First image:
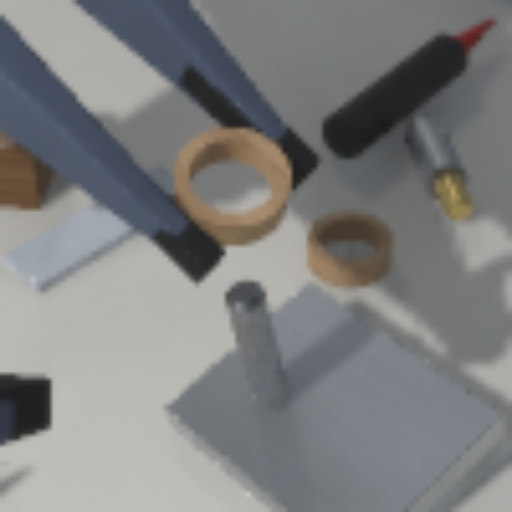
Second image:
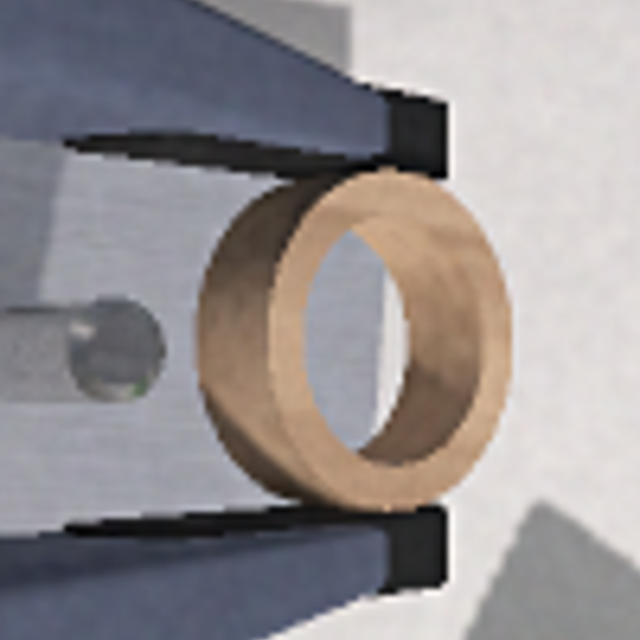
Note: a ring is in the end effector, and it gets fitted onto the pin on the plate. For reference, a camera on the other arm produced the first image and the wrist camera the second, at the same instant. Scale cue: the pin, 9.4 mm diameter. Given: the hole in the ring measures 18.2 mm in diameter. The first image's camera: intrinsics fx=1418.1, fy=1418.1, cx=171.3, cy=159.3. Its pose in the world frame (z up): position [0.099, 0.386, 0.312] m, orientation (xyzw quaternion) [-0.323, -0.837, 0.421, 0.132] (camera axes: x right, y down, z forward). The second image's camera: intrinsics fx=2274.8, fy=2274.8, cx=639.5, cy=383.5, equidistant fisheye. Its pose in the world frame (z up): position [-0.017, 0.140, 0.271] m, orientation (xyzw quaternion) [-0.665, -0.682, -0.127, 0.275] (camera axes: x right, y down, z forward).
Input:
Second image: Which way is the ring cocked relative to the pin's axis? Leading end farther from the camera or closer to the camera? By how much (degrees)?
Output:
Closer, 17°
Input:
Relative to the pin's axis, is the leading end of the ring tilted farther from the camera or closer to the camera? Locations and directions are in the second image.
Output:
Closer
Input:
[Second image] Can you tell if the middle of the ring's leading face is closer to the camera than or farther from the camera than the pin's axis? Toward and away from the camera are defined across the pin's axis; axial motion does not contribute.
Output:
Farther
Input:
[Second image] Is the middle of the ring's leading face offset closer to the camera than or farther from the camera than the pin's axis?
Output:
Farther
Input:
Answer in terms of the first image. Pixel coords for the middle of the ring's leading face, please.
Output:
(230, 196)
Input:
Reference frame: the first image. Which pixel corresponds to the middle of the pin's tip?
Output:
(243, 291)
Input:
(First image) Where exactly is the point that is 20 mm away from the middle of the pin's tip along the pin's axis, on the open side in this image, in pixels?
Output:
(229, 235)
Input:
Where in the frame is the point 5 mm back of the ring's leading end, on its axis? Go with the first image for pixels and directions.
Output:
(231, 184)
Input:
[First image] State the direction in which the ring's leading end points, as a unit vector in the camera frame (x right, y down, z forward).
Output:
[-0.02, 0.55, 0.84]
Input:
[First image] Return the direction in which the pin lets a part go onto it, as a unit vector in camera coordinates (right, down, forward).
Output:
[0.20, 0.69, 0.70]
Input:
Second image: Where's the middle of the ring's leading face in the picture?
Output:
(319, 342)
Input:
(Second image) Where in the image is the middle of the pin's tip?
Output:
(121, 350)
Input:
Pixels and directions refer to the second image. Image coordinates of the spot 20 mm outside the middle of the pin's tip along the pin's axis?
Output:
(206, 347)
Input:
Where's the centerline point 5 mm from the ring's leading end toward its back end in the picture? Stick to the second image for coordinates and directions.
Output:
(365, 341)
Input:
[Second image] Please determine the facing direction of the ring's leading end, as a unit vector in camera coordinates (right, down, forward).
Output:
[-0.76, 0.00, 0.64]
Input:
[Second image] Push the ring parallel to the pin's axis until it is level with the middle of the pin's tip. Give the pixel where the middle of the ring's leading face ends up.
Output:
(157, 348)
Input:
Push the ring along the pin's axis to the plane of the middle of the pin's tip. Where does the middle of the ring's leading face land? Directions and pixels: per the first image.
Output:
(255, 297)
